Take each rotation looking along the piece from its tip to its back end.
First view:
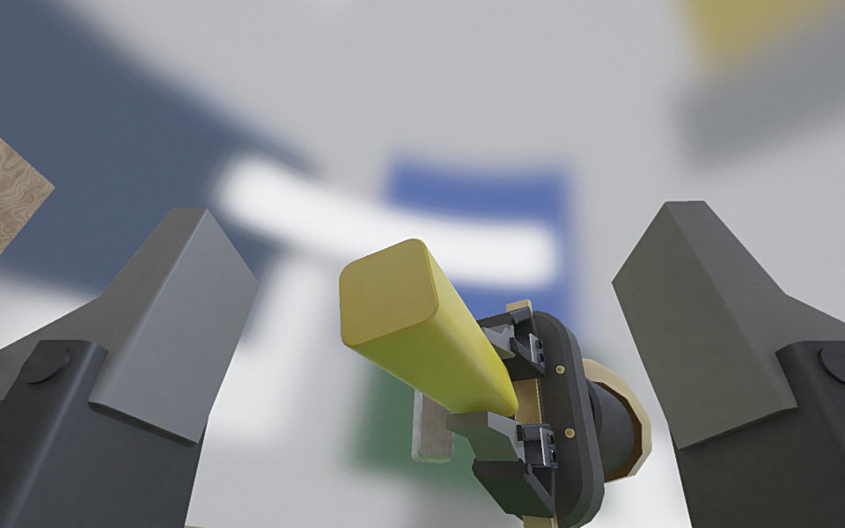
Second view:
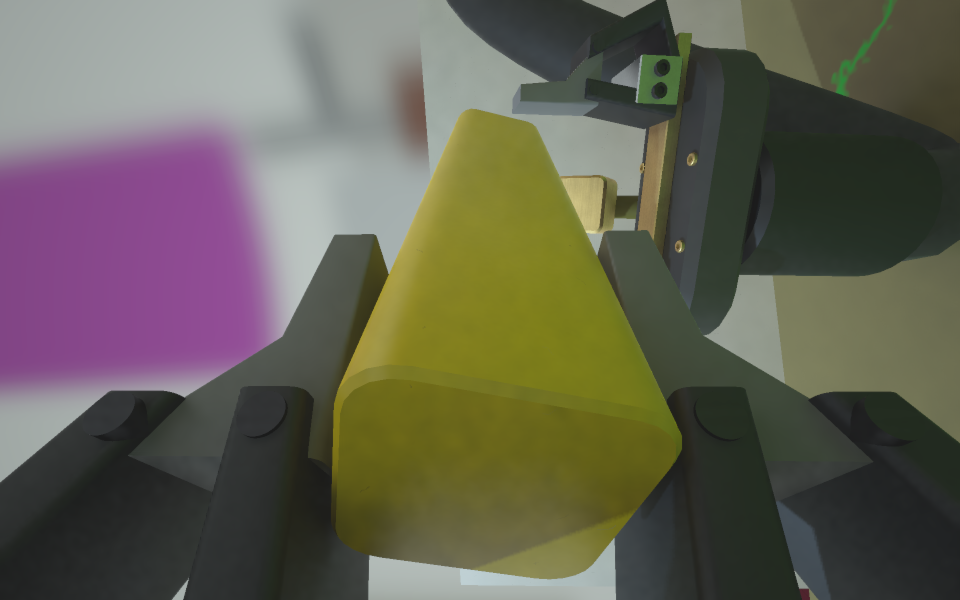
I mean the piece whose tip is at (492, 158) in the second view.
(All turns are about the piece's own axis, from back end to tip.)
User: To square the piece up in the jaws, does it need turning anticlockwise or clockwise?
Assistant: Clockwise
